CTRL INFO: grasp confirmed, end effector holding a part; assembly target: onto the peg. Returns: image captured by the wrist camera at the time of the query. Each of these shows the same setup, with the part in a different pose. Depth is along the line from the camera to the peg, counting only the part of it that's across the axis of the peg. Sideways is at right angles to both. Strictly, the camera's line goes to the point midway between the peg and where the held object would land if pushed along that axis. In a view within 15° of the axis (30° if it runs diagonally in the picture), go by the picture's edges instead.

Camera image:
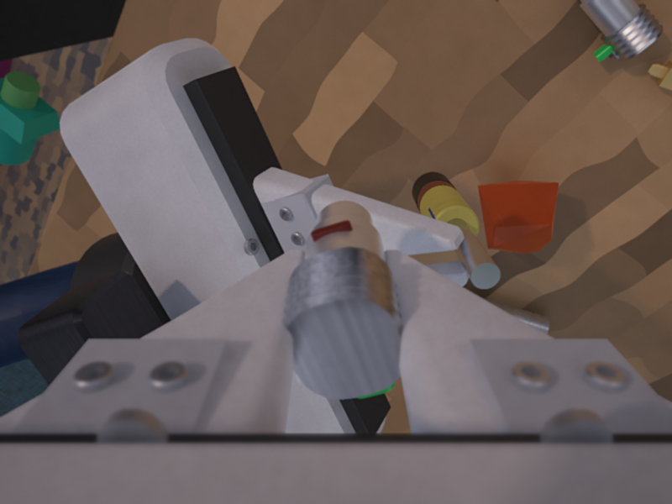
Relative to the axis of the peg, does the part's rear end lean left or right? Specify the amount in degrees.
2 degrees left
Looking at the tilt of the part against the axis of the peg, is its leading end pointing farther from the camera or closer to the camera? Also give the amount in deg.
5 degrees closer
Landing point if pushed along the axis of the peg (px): (344, 225)
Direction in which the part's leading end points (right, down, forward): [0.01, -0.46, 0.89]

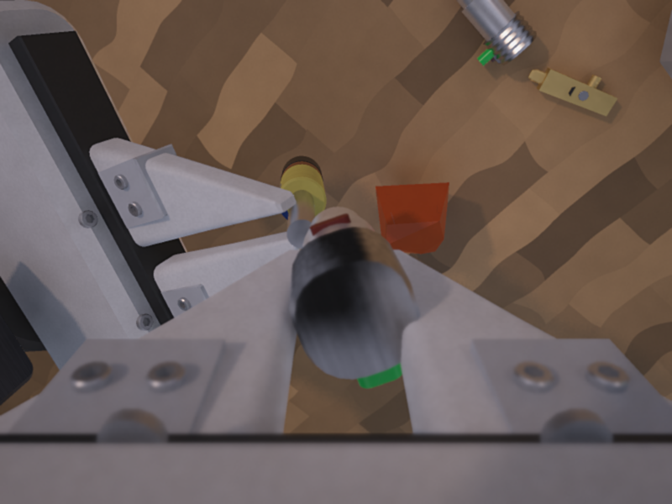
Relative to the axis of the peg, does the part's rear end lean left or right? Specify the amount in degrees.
0 degrees
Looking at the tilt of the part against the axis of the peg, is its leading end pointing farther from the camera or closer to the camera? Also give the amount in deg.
0 degrees
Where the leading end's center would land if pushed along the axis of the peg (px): (337, 233)
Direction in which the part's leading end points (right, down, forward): [-0.07, -0.31, 0.95]

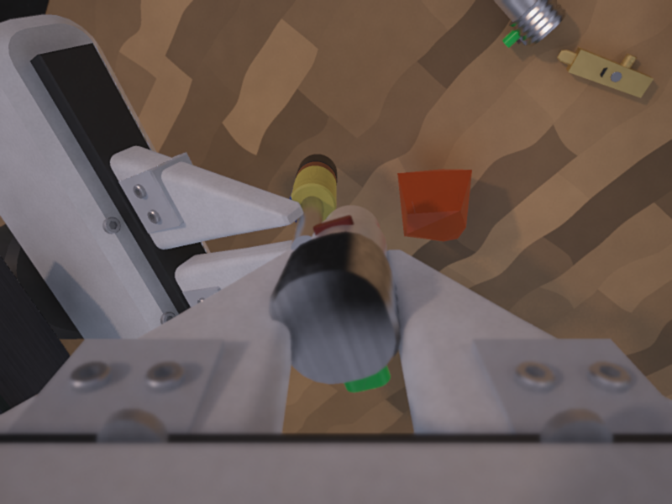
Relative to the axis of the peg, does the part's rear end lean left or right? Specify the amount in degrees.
5 degrees left
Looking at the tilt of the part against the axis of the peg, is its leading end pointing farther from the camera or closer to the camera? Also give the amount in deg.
1 degree farther
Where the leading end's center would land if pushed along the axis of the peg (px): (351, 229)
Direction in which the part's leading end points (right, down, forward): [0.09, -0.35, 0.93]

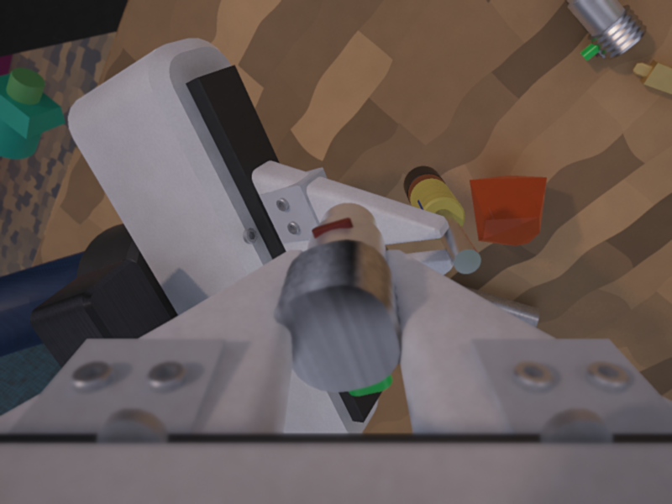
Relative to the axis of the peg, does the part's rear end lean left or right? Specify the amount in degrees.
3 degrees left
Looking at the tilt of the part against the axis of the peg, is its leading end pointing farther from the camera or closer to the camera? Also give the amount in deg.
0 degrees
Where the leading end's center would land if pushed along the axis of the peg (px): (347, 214)
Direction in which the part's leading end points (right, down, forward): [0.05, -0.41, 0.91]
